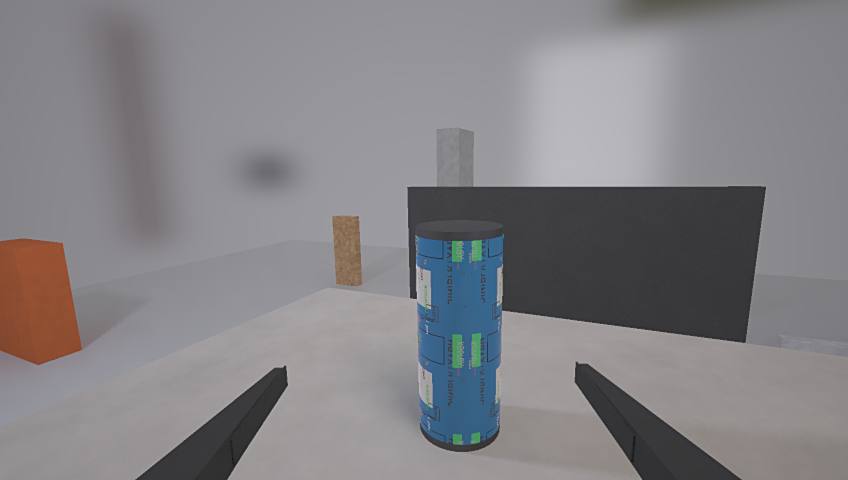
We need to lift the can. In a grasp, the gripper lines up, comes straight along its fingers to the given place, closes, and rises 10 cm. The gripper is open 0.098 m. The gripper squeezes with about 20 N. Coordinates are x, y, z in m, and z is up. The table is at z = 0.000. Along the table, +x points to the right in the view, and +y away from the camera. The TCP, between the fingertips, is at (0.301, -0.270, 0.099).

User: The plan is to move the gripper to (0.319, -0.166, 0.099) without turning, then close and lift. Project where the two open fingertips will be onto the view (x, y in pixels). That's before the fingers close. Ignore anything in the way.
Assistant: (375, 285) and (537, 283)

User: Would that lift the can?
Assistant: Yes.

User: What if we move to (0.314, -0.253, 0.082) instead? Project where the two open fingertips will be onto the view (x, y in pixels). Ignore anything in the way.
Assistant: (337, 391) and (587, 388)

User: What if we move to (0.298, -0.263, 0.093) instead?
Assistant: (285, 380) and (556, 376)

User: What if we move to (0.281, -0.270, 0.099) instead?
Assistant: (228, 376) and (515, 372)

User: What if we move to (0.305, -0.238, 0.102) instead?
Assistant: (320, 330) and (554, 326)
